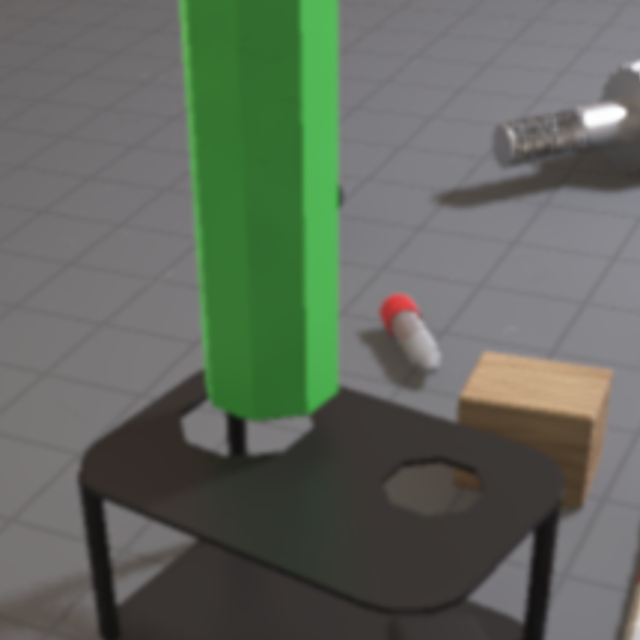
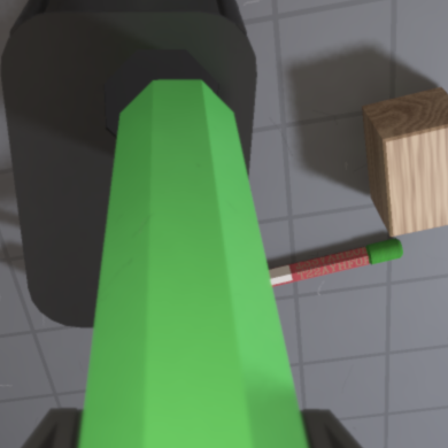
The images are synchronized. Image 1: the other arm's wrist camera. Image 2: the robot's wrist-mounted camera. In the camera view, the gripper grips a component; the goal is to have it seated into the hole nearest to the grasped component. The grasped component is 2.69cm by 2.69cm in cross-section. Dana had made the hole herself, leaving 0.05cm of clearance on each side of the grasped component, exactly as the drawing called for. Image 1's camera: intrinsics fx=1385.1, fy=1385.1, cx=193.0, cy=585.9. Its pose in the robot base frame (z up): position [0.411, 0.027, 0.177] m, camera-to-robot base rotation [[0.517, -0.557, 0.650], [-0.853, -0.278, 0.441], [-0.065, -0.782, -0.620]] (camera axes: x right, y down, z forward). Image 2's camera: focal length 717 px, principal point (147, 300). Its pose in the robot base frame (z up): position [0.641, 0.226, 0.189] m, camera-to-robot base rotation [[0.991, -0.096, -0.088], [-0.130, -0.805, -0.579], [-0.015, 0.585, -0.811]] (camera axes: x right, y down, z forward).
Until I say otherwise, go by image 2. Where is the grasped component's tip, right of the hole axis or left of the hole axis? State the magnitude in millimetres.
Right, 3.5 mm

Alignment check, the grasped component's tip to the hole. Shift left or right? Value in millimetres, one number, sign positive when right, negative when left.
-3.5

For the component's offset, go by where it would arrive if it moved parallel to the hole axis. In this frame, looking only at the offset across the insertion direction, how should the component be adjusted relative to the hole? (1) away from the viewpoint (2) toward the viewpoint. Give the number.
2
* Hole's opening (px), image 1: (246, 419)
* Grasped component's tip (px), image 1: (270, 388)
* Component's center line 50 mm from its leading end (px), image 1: (262, 162)
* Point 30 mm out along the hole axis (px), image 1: (240, 294)
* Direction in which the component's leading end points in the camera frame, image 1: [0.06, 0.78, 0.62]
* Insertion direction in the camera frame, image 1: [0.06, 0.78, 0.62]
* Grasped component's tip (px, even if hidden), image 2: (176, 134)
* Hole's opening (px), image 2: (161, 106)
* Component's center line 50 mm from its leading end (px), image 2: (181, 240)
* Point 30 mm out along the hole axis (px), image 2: (161, 158)
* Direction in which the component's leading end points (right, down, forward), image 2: [0.02, -0.59, 0.81]
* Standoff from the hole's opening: 7.3 mm
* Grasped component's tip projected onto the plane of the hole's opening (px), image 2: (175, 122)
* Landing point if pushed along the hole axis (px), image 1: (271, 417)

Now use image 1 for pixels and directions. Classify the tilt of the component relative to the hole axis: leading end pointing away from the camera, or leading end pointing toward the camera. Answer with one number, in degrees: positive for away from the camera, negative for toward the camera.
0
